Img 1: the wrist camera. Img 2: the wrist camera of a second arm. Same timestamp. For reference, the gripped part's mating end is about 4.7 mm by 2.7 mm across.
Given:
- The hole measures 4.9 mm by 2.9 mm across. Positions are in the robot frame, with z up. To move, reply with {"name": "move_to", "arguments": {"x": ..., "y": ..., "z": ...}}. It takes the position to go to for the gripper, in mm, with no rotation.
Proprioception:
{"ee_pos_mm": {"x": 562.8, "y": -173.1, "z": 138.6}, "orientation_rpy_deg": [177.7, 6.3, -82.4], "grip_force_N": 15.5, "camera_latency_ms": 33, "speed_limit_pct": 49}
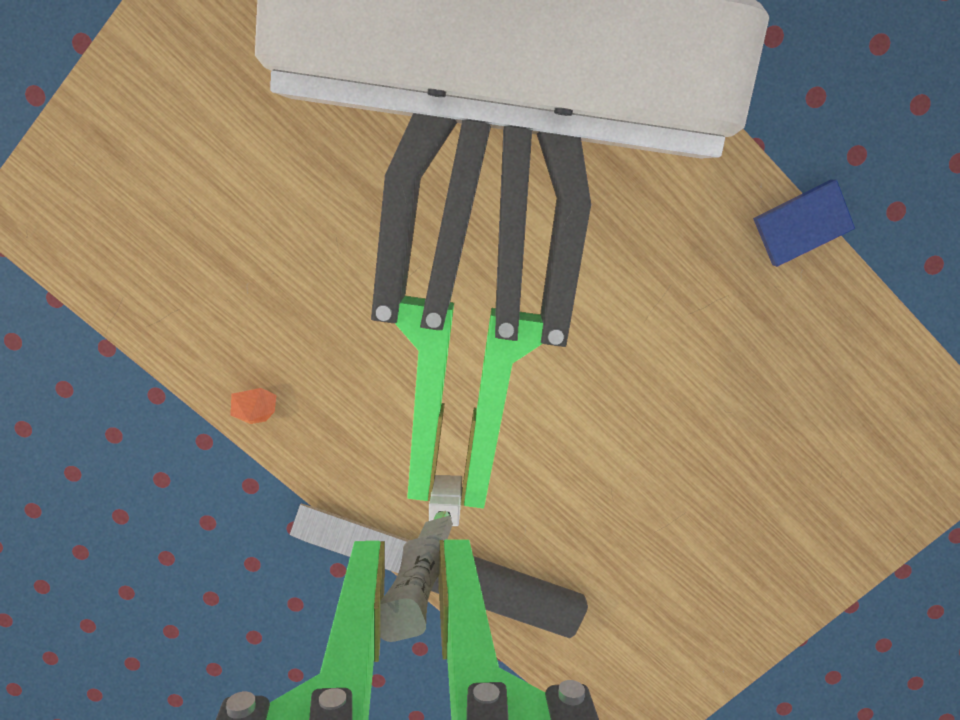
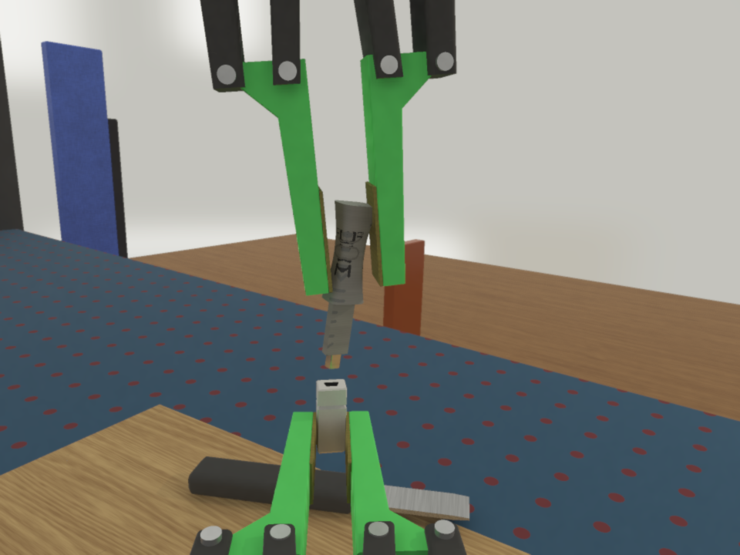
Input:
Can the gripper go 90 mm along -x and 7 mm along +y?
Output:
{"name": "move_to", "arguments": {"x": 472.8, "y": -166.1, "z": 138.6}}
